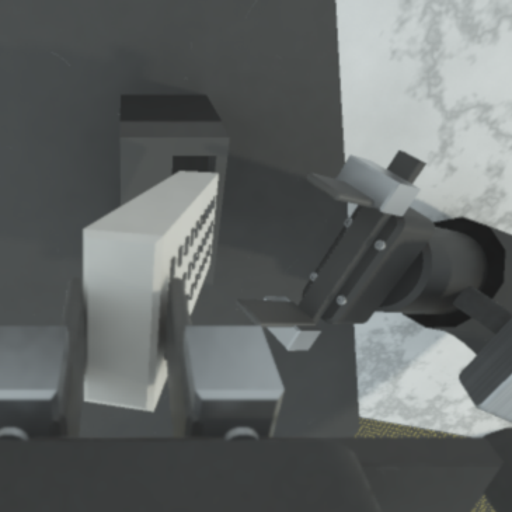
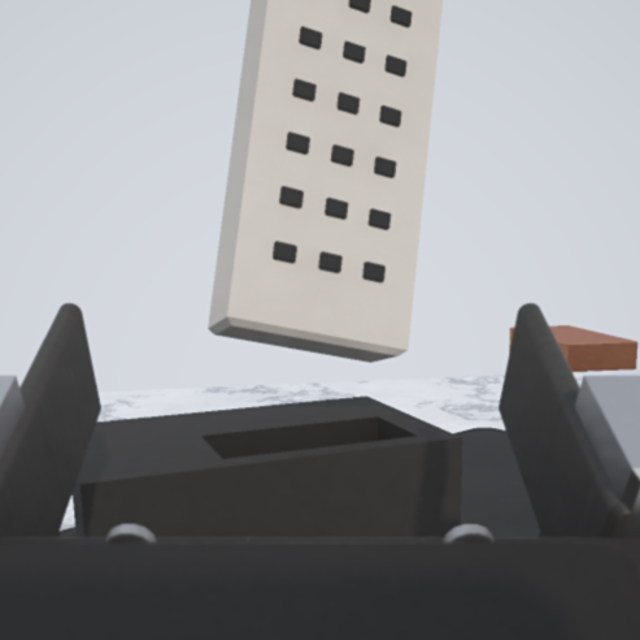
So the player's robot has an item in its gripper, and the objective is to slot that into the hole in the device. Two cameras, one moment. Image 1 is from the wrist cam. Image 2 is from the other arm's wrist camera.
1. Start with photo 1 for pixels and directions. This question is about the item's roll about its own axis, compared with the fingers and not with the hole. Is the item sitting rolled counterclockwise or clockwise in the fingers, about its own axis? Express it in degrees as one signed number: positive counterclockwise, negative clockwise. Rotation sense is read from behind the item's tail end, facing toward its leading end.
-2
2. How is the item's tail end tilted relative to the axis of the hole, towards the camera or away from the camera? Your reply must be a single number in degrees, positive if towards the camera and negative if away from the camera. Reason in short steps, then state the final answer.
Leading end at (195, 218)
50 mm back along its center line: (179, 241)
If it were straight, that would be at (209, 271)
The difference has a component of 34.0 px towards the camera
At about 2.31 px/mm, that's 34.0 / 2.31 = 14.7 mm
Its tail end leans asin(14.7 / 50) = 17° that way, so its leading end points away from the camera
Final answer: 17
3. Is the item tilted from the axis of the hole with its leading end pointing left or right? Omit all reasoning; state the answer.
Right
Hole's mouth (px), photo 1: (191, 201)
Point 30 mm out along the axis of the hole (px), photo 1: (198, 227)
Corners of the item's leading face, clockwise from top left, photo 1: (183, 174), (215, 176), (207, 260), (177, 257)
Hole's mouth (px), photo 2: (308, 435)
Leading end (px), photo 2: (306, 345)
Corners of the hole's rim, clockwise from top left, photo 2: (200, 435), (378, 416), (418, 436), (222, 459)
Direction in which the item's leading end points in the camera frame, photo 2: [-0.11, 0.99, -0.12]
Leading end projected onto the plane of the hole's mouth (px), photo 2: (308, 435)
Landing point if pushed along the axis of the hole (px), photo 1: (191, 201)
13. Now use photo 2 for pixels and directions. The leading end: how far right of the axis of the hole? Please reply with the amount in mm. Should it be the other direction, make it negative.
0.0
